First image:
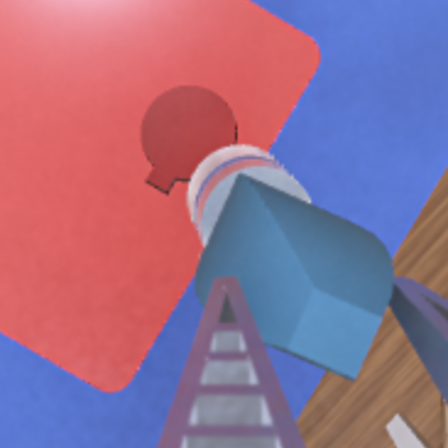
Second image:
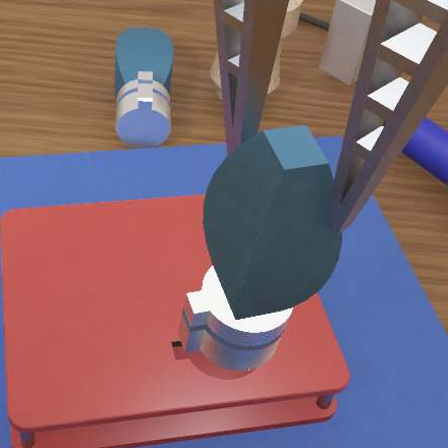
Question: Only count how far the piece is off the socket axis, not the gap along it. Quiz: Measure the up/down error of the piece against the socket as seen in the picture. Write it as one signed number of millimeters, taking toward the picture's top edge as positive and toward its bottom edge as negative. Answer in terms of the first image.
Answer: -10.1 mm
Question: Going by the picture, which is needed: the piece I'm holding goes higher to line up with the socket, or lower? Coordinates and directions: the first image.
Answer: higher
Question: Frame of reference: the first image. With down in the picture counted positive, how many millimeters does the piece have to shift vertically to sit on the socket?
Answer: -10.1 mm
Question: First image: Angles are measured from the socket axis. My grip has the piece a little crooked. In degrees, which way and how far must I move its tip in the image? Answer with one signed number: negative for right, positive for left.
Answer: -3°
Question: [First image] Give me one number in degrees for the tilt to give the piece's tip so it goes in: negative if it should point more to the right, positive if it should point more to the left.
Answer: -3°
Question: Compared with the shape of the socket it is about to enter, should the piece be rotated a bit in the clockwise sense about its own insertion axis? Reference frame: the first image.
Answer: Yes
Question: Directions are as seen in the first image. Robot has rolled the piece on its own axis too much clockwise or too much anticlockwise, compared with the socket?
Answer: anticlockwise
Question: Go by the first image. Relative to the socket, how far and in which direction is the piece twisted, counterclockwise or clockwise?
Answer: It's twisted 6° counterclockwise.
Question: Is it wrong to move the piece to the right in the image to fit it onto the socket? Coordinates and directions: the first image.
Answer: Yes
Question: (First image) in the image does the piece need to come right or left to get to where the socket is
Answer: left
